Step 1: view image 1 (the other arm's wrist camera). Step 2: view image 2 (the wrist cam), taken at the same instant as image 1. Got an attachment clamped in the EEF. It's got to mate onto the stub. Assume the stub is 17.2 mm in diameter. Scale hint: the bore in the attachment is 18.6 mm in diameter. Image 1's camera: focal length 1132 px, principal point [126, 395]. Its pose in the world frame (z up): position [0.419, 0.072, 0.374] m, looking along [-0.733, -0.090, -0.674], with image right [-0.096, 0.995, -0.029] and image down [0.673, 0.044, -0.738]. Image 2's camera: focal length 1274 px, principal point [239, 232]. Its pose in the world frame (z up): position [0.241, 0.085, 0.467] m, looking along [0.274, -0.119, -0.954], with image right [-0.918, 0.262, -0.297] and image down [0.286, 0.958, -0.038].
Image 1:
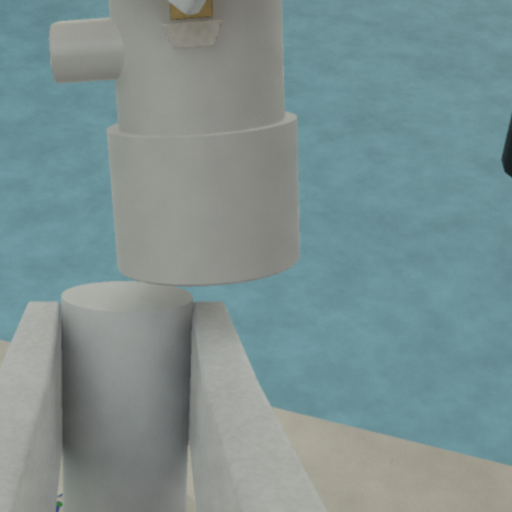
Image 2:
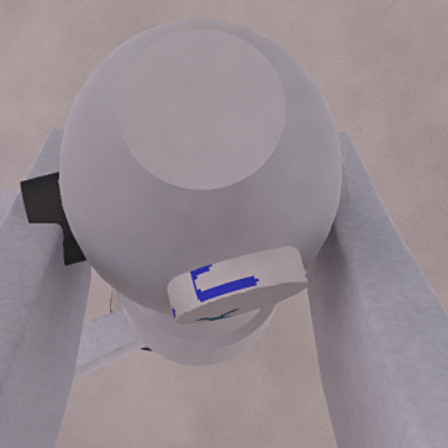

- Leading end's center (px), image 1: [208, 262]
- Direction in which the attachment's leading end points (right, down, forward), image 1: [0.08, 0.93, 0.35]
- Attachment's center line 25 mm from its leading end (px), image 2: [199, 253]
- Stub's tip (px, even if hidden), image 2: [188, 223]
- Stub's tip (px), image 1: [127, 295]
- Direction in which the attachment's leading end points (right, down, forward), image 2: [-0.03, 0.22, 0.98]
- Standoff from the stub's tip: 5.1 mm

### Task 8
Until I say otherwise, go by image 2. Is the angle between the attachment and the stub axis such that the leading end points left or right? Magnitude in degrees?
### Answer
Right, 4°

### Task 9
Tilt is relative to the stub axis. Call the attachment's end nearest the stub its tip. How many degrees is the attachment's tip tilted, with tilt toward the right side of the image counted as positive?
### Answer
4°

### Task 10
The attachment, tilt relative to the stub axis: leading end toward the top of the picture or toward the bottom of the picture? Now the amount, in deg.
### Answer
Down, 4°

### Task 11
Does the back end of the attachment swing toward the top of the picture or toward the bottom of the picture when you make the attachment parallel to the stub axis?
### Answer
Down
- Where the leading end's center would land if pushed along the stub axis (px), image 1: [206, 301]

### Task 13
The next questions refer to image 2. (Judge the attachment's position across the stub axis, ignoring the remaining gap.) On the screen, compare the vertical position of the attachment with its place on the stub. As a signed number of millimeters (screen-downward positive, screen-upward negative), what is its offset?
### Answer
+10.5 mm
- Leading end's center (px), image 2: [199, 287]
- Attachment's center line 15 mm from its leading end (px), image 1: [202, 142]
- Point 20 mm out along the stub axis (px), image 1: [129, 139]
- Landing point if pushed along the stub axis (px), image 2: [196, 291]
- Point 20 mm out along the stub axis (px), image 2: [198, 200]

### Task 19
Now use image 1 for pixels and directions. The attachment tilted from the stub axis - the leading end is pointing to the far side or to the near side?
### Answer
Far side
